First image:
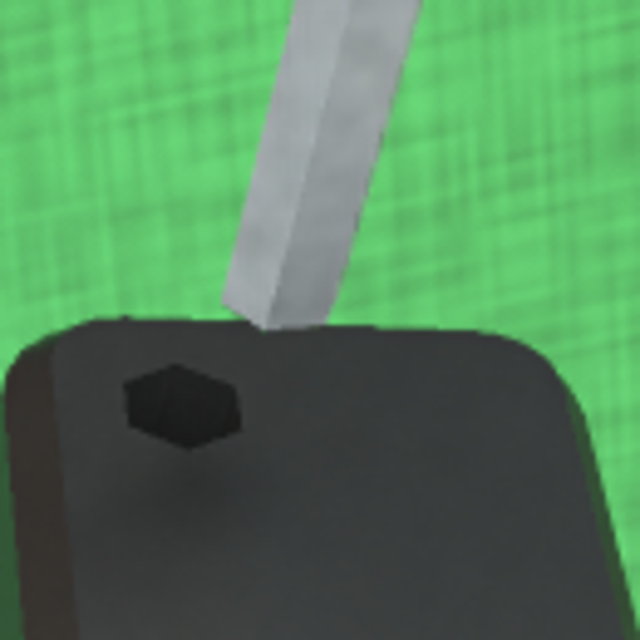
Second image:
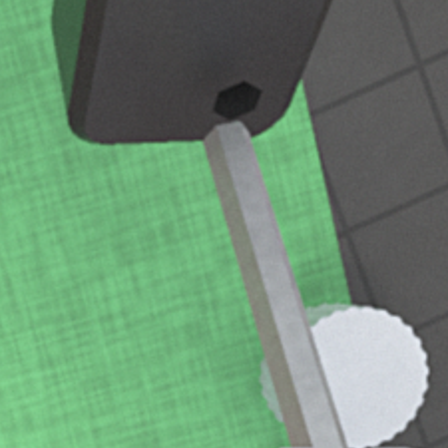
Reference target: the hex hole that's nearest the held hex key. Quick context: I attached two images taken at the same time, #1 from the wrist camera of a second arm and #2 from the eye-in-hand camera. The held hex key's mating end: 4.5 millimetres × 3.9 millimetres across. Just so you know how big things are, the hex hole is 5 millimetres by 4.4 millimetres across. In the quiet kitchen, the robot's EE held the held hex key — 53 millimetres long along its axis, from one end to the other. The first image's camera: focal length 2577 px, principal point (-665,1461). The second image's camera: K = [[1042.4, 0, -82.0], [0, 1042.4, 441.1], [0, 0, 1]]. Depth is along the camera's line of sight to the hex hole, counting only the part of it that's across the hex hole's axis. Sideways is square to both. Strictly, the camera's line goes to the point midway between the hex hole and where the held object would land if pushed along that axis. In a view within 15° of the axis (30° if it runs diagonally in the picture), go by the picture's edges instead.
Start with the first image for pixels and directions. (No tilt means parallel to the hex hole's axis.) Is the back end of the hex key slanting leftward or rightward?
It slants leftward.
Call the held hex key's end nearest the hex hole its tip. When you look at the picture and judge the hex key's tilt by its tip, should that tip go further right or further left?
The tip should go further left.
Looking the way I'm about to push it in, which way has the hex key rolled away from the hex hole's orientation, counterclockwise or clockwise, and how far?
Clockwise, 21.6°.
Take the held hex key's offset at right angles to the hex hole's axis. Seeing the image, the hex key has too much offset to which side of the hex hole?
The right
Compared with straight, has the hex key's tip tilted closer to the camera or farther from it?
Closer to the camera.
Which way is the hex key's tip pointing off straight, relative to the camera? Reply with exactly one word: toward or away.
toward
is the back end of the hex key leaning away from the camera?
yes
